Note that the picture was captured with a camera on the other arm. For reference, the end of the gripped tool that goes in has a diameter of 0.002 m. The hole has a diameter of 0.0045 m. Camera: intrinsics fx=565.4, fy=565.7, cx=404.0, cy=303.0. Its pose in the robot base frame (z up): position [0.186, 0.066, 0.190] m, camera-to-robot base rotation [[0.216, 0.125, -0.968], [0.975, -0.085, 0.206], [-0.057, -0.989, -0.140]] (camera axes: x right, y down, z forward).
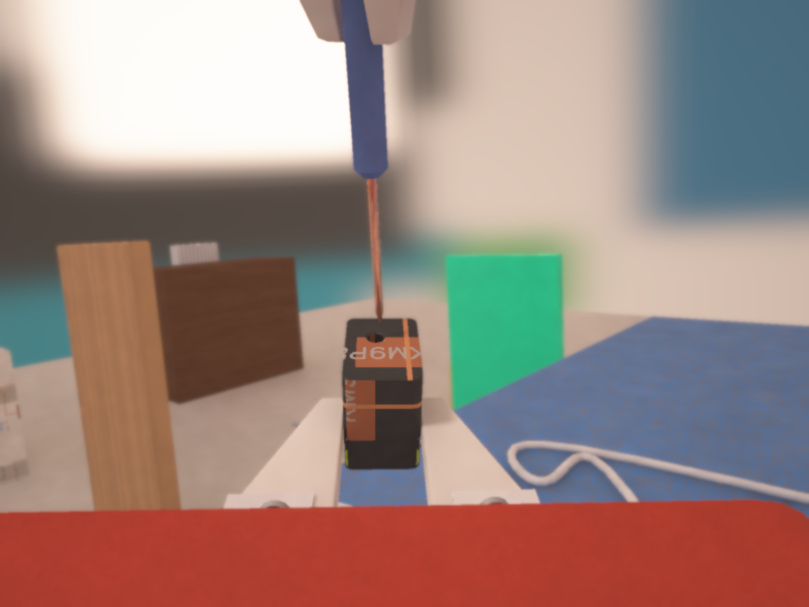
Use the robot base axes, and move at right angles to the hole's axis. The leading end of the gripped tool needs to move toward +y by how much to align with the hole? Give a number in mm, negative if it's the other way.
-1
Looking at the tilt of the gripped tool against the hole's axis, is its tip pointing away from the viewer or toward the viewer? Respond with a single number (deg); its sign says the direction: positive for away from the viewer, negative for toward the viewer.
+1
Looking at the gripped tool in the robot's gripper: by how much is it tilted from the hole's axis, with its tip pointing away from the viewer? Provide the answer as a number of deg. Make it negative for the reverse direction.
+1
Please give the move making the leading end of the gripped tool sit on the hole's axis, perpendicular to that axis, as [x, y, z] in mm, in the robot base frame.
[0.3, -1.2, -0.1]
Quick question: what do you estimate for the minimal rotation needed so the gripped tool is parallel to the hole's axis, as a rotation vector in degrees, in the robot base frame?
[-3, 0, 1]
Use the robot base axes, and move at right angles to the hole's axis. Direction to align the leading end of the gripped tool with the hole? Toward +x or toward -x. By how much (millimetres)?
0 mm
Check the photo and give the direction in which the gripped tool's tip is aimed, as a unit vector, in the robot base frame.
[-0.36, 0.06, -0.93]
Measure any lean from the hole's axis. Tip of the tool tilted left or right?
Right
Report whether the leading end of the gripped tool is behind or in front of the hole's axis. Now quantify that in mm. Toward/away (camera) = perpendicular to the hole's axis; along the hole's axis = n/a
1 mm behind
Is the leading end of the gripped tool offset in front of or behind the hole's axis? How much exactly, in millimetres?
1 mm behind
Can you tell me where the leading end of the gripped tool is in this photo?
(380, 322)
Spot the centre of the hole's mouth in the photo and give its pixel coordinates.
(375, 337)
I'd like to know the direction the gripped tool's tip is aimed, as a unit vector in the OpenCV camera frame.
[0.03, 0.87, 0.49]
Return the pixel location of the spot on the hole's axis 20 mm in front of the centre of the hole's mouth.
(375, 266)
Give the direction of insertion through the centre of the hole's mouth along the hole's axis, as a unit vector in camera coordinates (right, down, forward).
[-0.02, 0.88, 0.48]
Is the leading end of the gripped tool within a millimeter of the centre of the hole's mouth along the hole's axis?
no
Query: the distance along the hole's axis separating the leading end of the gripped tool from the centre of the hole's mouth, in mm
4
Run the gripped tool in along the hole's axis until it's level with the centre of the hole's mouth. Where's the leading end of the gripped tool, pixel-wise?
(380, 336)
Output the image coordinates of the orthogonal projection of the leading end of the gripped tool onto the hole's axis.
(375, 323)
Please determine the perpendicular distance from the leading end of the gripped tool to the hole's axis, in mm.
1
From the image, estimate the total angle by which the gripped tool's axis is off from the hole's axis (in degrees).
3
